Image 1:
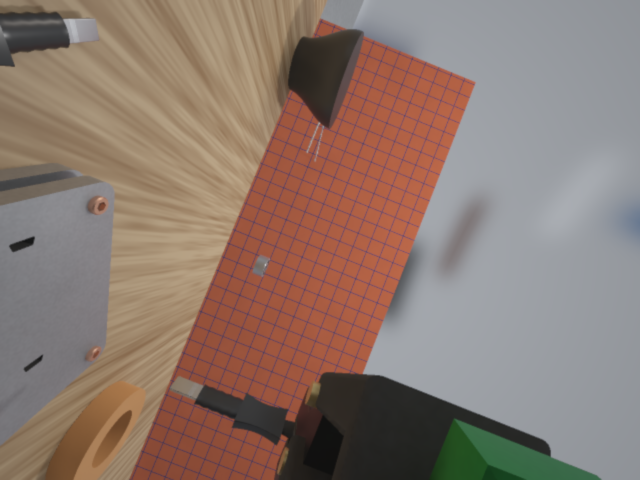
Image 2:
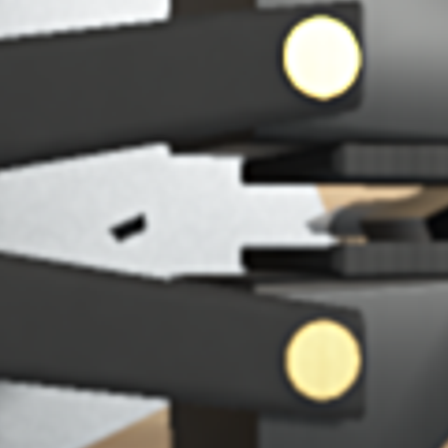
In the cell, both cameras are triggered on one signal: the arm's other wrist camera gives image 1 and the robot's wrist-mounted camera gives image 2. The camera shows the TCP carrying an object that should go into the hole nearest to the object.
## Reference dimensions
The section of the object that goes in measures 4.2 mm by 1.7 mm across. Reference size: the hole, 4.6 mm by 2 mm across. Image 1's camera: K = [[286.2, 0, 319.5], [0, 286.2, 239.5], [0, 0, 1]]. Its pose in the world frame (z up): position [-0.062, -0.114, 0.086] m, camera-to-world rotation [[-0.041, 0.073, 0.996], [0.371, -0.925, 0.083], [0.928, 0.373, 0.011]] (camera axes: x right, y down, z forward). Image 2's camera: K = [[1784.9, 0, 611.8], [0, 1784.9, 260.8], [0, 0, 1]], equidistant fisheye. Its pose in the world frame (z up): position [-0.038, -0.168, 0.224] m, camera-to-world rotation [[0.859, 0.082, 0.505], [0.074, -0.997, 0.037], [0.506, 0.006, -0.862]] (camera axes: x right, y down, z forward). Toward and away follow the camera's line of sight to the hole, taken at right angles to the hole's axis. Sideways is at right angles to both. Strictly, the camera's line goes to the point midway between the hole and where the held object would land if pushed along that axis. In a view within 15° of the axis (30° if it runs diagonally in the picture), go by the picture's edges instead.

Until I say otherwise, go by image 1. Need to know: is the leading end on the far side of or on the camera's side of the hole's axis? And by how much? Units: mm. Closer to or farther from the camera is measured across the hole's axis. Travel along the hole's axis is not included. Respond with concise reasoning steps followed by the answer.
Image 1: leading end at (173, 383), hole at (33, 363)
Image 2: leading end at (325, 221), hole at (129, 228)
Let g be the gap along the axis, d the offset away from image 1's camera, and s the offset downward in image 1
s ≈ -6.9 mm
In image 1 it looks 30.3 mm out along the axis: 0.86 g + 0.51 d + 0.02 s = 30.3
In image 2 it looks 0.1 mm across the axis (down is positive): 0.62 d + 0.79 s = 0.1
Solving: g = 30.1 mm, d = 9.0 mm
So: far side, 9.0 mm
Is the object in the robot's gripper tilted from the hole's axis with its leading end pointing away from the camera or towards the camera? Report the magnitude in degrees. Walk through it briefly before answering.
If it were straight, the object would be seen about 77° from end-on
It's seen about 77° from end-on
Its tail end leans 77 - 77 = 0°
So: 0°
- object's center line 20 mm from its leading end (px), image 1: (239, 409)
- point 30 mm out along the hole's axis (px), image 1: (149, 409)
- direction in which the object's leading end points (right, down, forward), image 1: [-0.93, -0.37, -0.01]
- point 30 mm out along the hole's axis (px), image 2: (211, 224)
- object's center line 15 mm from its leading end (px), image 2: (386, 219)
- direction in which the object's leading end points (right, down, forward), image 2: [-0.51, -0.01, 0.86]
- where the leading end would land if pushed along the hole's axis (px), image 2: (228, 225)
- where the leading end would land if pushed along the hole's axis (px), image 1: (74, 344)
